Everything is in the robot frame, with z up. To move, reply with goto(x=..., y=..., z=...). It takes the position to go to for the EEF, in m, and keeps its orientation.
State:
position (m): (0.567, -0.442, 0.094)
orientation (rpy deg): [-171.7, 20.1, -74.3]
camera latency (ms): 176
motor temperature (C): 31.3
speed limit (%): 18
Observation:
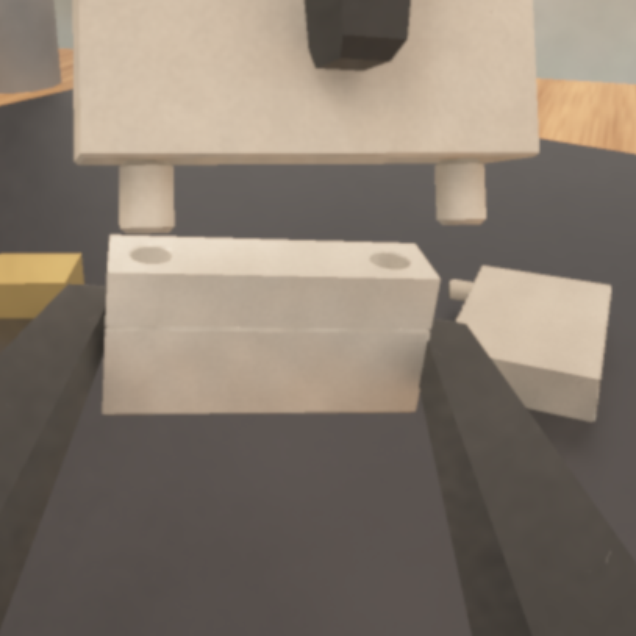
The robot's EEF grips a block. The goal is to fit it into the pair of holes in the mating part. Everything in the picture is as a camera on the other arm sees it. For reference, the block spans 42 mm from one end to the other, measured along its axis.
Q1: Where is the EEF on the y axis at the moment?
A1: -0.442 m

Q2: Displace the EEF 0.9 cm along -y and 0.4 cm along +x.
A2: goto(x=0.571, y=-0.451, z=0.094)
